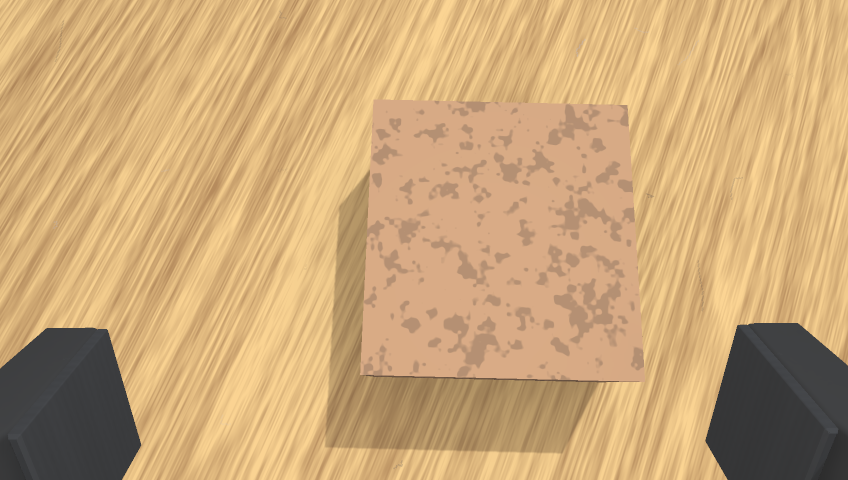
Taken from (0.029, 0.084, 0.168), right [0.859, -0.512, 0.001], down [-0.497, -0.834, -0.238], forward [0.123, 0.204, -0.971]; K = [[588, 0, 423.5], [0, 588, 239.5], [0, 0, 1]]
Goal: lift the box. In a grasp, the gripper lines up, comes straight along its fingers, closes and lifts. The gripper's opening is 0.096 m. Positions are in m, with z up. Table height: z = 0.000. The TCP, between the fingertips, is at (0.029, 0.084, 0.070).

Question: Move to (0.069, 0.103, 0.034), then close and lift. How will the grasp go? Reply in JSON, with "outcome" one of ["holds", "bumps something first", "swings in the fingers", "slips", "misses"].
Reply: {"outcome": "holds"}
